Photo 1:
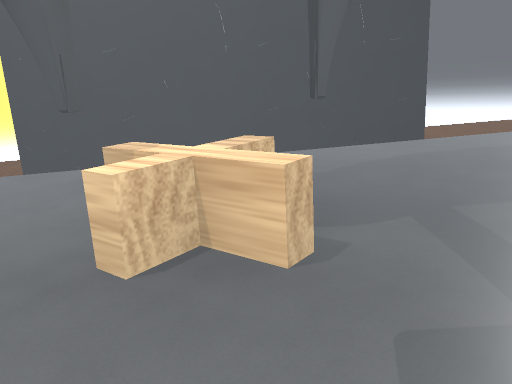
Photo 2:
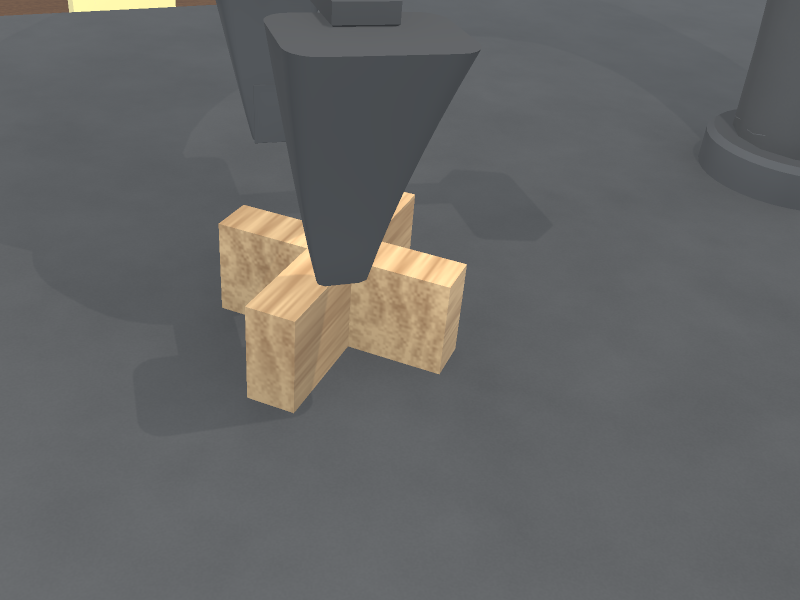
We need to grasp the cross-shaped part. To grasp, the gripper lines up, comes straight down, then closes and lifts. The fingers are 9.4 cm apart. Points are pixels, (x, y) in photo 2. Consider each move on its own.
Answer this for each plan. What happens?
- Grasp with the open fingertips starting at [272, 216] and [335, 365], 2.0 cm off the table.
It's held firmly, and lifts cleanly.
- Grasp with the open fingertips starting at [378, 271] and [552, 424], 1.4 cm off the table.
A finger hits the cross-shaped part on the way in.
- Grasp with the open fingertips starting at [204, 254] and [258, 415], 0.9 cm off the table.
A finger catches its edge, and pushes it aside.
